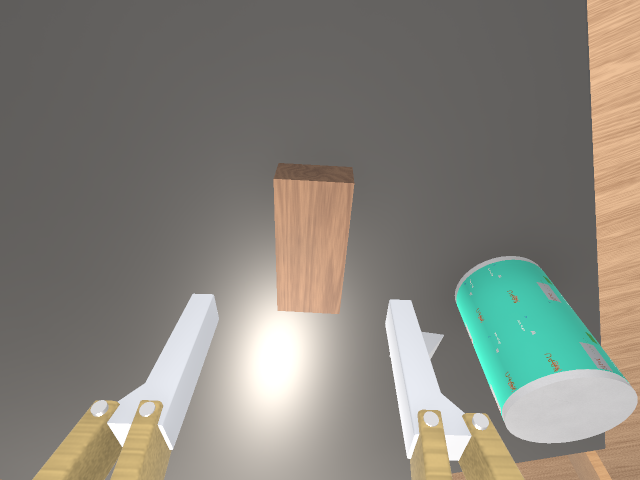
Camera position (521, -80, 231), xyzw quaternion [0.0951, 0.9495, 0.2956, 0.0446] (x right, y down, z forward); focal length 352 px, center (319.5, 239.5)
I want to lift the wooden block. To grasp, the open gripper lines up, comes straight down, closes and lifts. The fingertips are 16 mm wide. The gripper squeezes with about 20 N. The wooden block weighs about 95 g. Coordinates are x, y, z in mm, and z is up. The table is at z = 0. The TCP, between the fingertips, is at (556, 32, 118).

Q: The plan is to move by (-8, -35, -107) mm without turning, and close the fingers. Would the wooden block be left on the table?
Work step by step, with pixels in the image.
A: Open fingertips: (252, 147) and (372, 150)
Their height above the table: 12 mm
Way in: clear.
Between the pads: nothing. They close 7 mm to the side of it.
Answer: Yes.

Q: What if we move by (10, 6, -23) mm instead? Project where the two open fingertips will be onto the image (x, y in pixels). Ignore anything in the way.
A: (214, 285) and (363, 290)

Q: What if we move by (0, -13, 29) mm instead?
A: (182, 340) and (393, 347)

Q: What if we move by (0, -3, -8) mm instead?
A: (218, 290) and (384, 295)

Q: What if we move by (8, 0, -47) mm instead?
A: (224, 249) and (361, 252)

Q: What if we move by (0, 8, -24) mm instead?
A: (234, 283) and (382, 288)

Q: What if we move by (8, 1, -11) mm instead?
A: (208, 294) and (367, 298)

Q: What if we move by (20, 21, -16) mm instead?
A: (203, 317) and (348, 322)

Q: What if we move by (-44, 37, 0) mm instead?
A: (328, 348) and (485, 353)
